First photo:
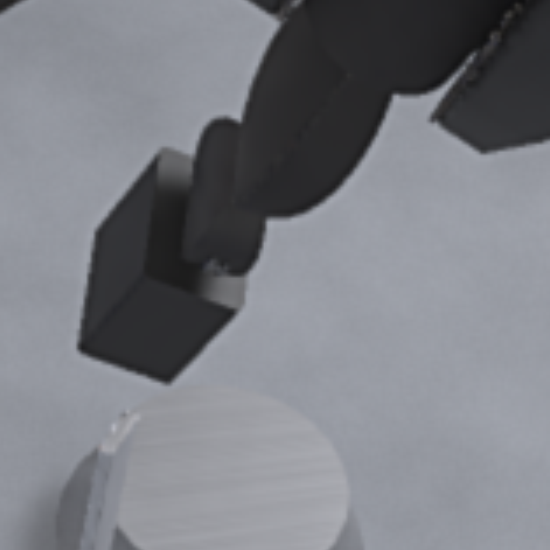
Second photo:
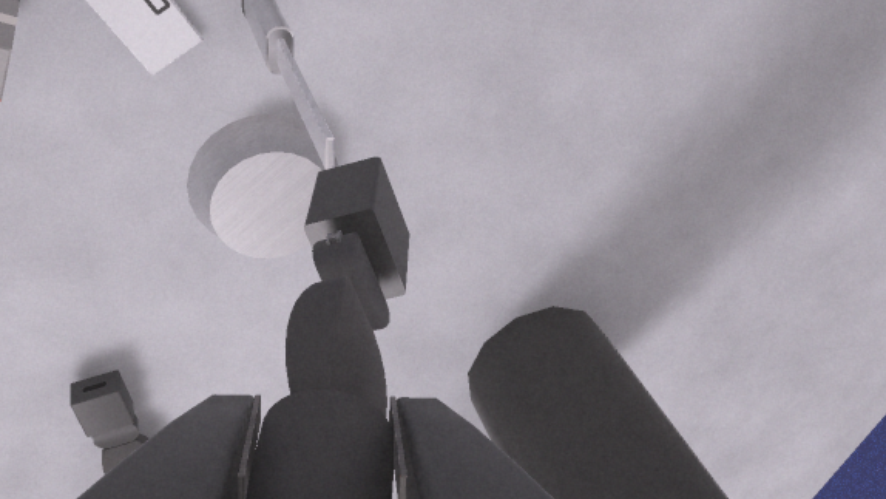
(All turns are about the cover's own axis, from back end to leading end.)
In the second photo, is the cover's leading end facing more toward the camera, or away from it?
Away
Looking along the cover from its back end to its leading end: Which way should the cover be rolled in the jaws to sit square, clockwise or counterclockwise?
Clockwise
